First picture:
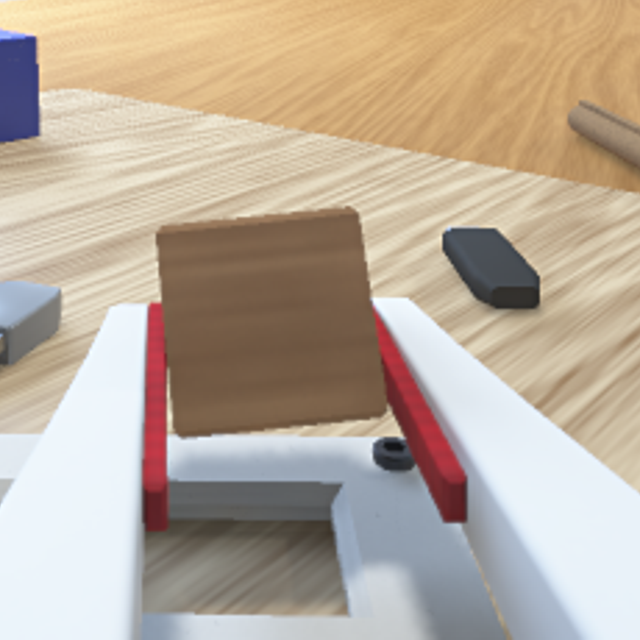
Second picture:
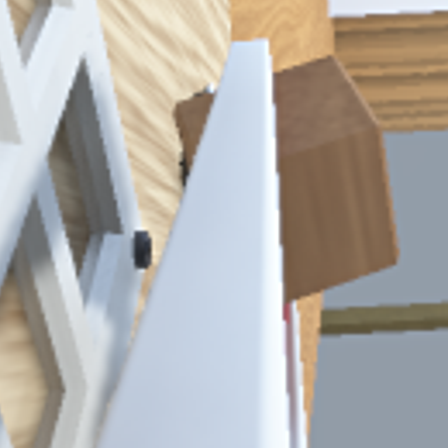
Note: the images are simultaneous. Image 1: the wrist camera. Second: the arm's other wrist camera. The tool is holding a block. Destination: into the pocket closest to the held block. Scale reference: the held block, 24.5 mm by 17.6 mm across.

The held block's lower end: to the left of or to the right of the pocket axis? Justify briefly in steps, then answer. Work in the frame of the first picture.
Leading end at [274, 414], pocket at [229, 540]
Gap along the axis ≈ 13.5 mm
Pushed straight in, it lands at [276, 521]
Its miss has a component of 48.1 px right
Scale that way ≈ 8.29 px/mm
Offset = 48.1 / 8.29 = 5.8 mm
Answer: right

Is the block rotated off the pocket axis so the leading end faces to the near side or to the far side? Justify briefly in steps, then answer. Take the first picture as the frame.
If it were straight, the block would be seen about 61° from end-on
It's seen about 79° from end-on
Its back end leans 79 - 61 = 18° to the far side, so its leading end points to the near side
Answer: near side

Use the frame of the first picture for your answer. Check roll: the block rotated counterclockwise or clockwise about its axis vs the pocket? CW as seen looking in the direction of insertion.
counterclockwise

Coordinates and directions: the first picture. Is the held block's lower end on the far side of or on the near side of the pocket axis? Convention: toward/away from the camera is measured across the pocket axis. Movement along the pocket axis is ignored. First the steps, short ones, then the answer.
The first picture: leading end at [274, 414], pocket at [229, 540]
The second picture: leading end at [204, 213], pocket at [89, 200]
Let g be the gap along the axis, d the offset away from the first picture's camera, and s the offset to the right in the first picture
s ≈ 5.8 mm
In the first picture it looks 13.1 mm out along the axis: 0.82 g + 0.57 d - 0.02 s = 13.1
In the second picture it looks 2.5 mm across the axis (down is positive): -0.59 d + 0.81 s = 2.5
Solving: g = 13.5 mm, d = 3.7 mm
Answer: far side
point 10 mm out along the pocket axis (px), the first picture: [227, 459]
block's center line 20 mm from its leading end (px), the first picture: [254, 244]
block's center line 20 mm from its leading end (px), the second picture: [346, 166]
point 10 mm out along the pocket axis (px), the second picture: [168, 196]
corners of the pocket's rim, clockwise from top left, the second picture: [83, 71], [119, 232], [95, 330], [53, 161]
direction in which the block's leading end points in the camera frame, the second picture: [-0.93, 0.30, -0.21]
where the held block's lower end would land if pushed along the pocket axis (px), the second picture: [102, 218]
